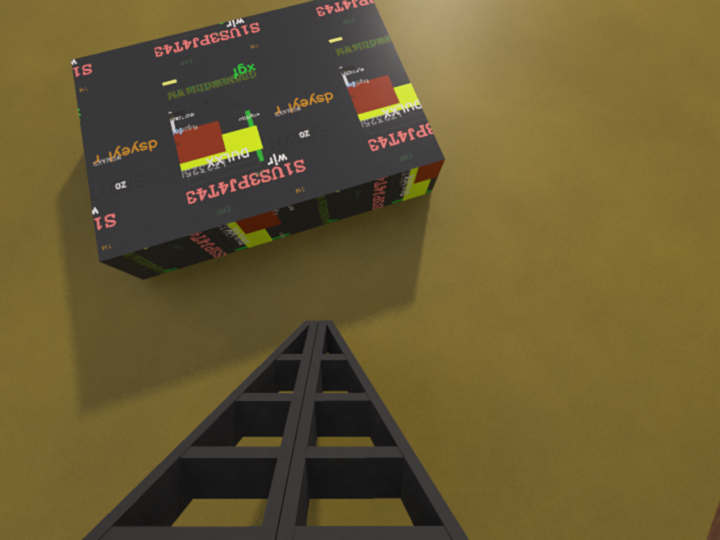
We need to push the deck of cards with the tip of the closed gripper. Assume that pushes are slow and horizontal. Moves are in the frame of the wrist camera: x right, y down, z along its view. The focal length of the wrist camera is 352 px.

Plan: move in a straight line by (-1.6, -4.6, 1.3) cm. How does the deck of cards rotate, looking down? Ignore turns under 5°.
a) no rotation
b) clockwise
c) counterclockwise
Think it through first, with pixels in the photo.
The push goes from (319, 334) to (268, 169).
In the photo, it goes mostly up.
The center of mass is at (258, 128). Projected to the push's height, it's at (256, 123).
The push's line passes through the center of mass.
Pushing up, through the center of mass, slides it with almost no turn.
Answer: a
